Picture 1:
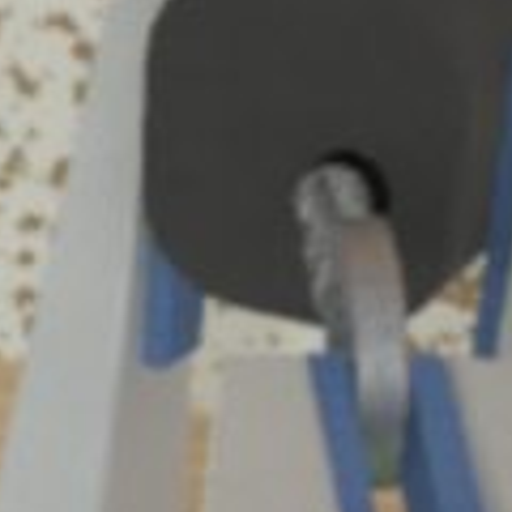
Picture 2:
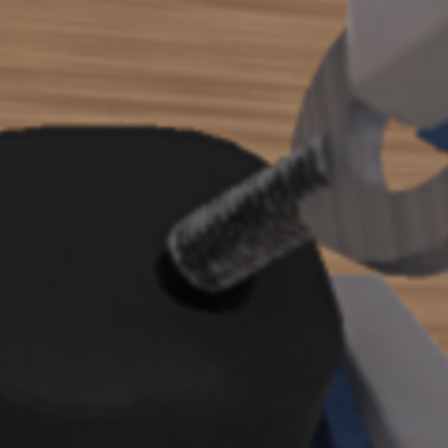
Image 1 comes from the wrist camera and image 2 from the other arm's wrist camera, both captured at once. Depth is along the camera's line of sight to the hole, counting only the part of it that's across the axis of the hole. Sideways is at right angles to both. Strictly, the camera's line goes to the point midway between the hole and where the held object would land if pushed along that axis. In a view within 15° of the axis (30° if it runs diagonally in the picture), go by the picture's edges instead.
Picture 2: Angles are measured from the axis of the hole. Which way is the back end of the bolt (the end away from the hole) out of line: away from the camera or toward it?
Toward it
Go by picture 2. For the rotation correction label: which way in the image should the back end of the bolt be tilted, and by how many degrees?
Left, 34°
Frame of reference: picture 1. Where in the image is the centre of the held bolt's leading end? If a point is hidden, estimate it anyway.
(330, 193)
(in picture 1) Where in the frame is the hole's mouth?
(348, 192)
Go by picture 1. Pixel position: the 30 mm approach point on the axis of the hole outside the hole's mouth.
(146, 343)
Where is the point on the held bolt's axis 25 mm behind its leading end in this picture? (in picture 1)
(379, 431)
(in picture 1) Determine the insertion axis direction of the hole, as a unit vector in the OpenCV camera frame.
[0.54, -0.38, 0.75]
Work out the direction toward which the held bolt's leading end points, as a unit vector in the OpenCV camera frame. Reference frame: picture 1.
[0.02, -0.65, 0.76]
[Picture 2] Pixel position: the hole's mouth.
(206, 275)
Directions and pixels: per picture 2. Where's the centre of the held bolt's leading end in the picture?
(198, 257)
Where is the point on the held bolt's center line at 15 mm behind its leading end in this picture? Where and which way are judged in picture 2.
(391, 141)
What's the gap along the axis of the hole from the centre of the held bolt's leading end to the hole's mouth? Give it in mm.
1 mm
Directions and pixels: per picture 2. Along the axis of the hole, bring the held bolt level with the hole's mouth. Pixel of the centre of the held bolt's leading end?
(193, 273)
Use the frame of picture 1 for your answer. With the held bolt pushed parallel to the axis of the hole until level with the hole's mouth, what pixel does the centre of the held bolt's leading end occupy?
(338, 188)
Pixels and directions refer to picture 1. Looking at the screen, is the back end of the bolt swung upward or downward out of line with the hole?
downward
